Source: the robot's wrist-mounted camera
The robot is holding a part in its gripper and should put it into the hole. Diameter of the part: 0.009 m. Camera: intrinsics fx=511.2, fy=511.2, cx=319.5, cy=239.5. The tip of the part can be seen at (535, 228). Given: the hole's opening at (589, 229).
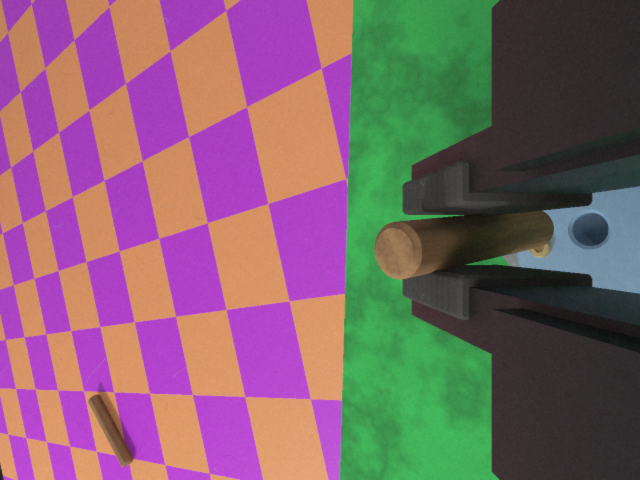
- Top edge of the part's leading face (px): (534, 212)
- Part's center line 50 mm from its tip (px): (411, 248)
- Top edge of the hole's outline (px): (588, 212)
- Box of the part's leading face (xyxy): [520, 212, 551, 243]
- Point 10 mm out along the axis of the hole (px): (576, 230)
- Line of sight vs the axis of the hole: 16 deg
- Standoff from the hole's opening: 34.7 mm
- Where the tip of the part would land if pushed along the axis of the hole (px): (584, 225)
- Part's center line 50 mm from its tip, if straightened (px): (410, 234)

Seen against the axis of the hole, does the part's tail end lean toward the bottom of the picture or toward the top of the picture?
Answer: Down

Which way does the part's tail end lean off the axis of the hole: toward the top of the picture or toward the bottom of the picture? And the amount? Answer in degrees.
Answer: Down, 3 deg

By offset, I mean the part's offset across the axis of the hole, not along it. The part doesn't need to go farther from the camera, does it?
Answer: No, it doesn't.

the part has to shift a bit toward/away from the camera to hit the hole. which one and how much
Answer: toward, 1.1 mm

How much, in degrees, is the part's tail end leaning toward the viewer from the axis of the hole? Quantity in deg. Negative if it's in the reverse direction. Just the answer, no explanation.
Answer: 0
